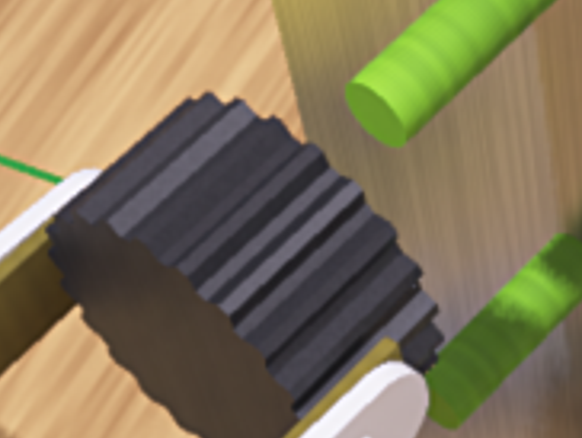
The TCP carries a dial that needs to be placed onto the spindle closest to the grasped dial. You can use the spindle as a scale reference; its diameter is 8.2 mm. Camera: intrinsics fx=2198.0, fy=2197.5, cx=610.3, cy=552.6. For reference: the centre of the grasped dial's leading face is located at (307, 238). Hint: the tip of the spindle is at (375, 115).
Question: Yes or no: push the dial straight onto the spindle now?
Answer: No. Shift the dial 4.1 mm up in the image and 2.4 mm farther from the camera. Then guide it straight on.
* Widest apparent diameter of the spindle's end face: 83 px
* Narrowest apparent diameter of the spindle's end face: 34 px
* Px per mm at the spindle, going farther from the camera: 4.2
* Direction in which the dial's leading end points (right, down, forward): [0.62, -0.69, 0.38]
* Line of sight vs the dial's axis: 67.5°
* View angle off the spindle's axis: 65.3°
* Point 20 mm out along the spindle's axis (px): (238, 243)
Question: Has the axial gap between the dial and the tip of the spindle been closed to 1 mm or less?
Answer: No
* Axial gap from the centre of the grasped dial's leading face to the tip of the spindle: 15.3 mm
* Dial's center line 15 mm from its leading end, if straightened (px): (200, 340)
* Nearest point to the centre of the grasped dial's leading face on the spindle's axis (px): (271, 212)
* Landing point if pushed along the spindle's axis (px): (411, 139)
